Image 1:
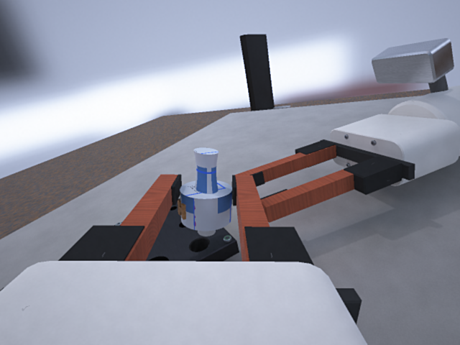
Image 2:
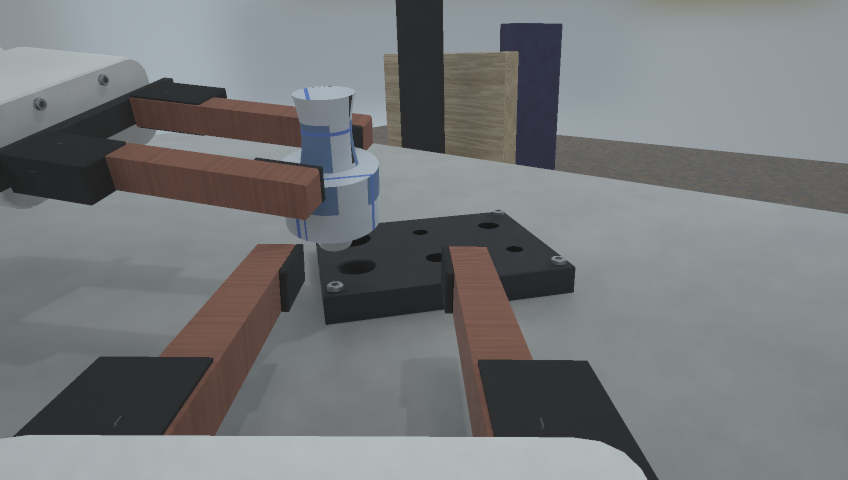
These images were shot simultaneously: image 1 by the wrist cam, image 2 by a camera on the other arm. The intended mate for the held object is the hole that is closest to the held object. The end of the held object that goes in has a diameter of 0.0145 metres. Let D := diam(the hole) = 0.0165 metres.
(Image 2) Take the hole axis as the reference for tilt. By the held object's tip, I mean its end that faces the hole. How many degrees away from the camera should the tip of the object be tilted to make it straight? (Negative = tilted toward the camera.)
-13.5°
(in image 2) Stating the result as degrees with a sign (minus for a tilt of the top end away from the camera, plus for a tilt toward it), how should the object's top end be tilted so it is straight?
-13.5°
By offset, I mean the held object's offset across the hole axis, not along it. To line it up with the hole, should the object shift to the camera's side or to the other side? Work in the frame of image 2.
the other side
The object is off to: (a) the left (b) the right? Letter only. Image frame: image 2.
a
